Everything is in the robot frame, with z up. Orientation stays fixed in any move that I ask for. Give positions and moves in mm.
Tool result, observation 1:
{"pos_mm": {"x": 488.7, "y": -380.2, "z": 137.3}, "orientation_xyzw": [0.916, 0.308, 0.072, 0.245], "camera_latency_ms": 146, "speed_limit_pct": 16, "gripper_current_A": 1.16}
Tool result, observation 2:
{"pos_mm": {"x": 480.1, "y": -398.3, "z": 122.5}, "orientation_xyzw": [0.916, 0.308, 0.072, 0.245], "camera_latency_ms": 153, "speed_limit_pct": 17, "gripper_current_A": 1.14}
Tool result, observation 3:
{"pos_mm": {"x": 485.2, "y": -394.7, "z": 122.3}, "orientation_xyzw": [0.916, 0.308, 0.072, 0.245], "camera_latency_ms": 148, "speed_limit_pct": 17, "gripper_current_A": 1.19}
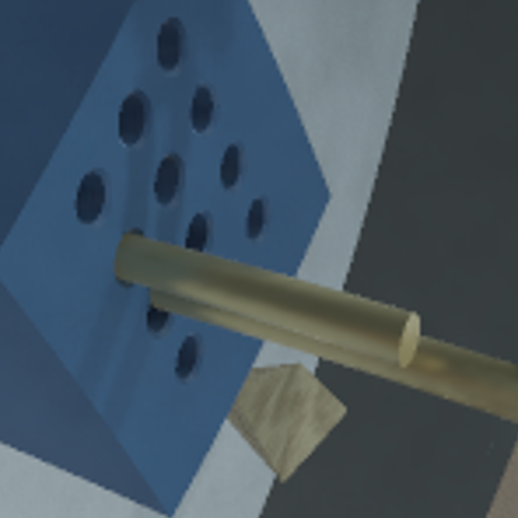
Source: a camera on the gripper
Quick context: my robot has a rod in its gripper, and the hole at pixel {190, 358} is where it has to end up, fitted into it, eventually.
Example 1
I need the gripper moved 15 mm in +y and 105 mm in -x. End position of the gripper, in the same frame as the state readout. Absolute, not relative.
{"x": 380.2, "y": -379.7, "z": 122.3}
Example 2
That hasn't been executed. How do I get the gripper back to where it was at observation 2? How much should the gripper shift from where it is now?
{"x": -5.1, "y": -3.6, "z": 0.2}
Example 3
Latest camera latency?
148 ms
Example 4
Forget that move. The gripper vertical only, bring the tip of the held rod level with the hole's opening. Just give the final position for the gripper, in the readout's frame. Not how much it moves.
{"x": 485.2, "y": -394.7, "z": 122.1}
